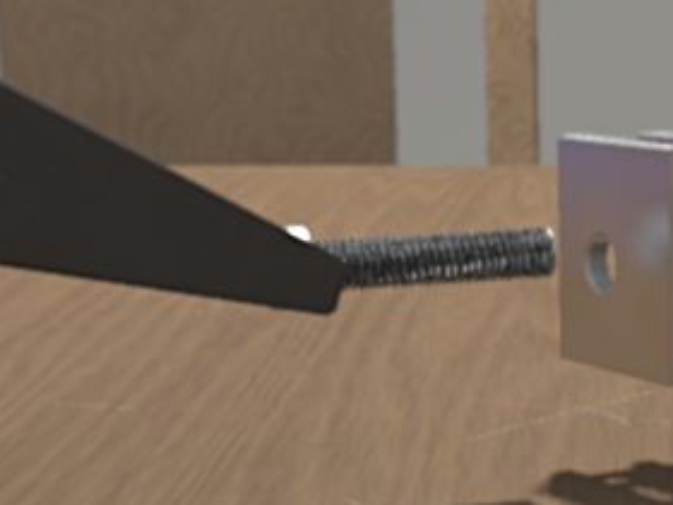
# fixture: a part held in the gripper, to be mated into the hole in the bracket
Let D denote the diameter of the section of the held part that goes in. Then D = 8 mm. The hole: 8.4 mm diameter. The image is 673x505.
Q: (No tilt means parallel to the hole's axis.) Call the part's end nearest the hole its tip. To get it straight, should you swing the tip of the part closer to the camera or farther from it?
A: farther
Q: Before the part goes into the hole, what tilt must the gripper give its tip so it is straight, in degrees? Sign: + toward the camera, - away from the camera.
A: -7°
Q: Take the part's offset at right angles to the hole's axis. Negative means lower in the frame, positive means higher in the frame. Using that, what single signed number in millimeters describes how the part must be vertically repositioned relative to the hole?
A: -2.2 mm
